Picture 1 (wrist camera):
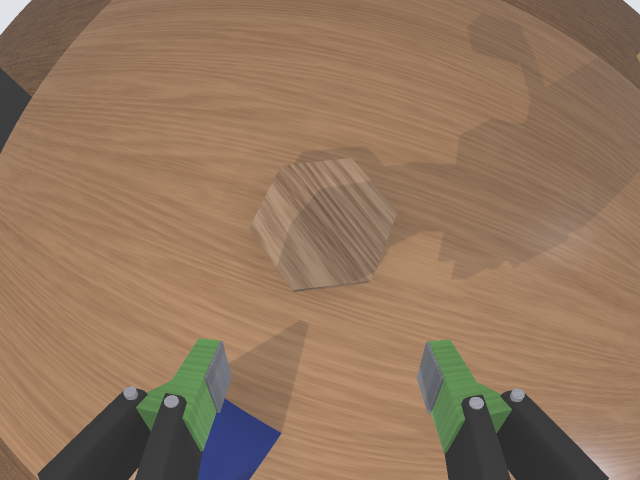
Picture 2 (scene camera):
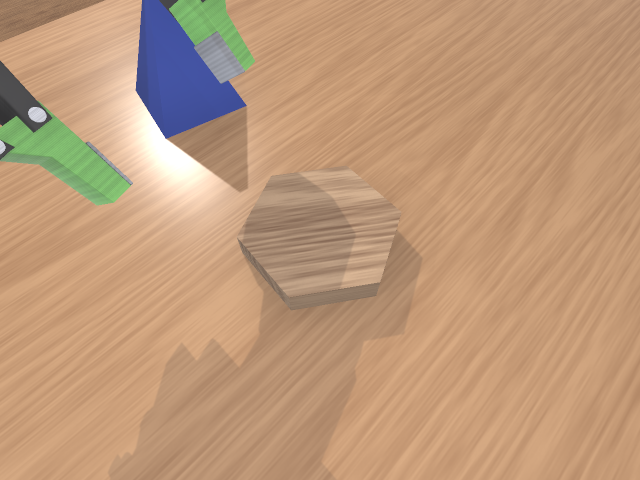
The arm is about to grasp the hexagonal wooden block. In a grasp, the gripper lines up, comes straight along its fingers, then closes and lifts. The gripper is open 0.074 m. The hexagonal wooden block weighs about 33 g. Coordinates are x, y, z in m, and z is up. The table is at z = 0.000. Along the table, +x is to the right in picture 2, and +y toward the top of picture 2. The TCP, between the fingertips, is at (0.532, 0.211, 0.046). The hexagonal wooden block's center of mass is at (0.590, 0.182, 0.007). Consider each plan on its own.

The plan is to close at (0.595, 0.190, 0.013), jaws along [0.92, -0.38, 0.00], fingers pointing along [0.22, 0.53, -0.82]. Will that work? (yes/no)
yes

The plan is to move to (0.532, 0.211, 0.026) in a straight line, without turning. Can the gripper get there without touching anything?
Yes

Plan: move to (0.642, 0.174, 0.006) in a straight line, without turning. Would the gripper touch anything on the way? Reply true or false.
true
